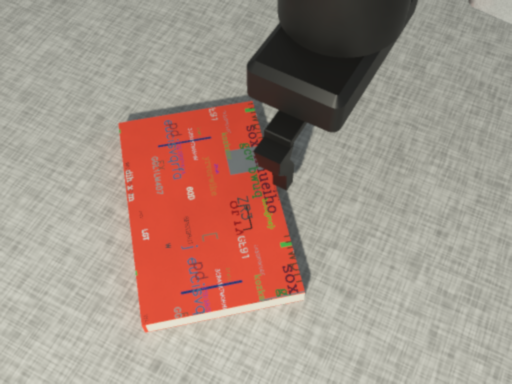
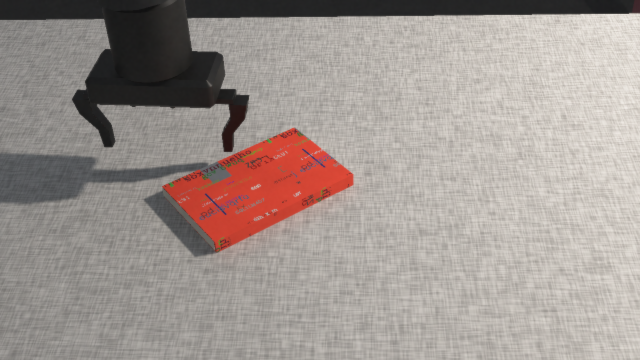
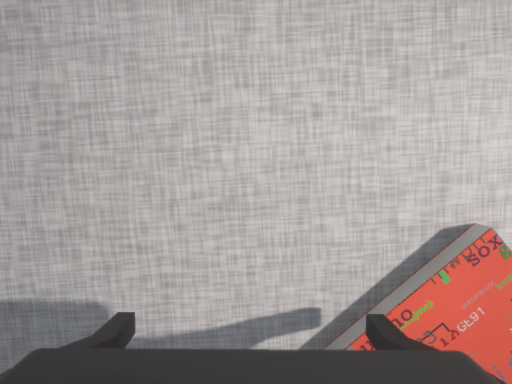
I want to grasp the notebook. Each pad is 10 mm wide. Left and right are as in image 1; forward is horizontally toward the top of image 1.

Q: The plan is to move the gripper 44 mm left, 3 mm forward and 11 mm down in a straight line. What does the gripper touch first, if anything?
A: The notebook
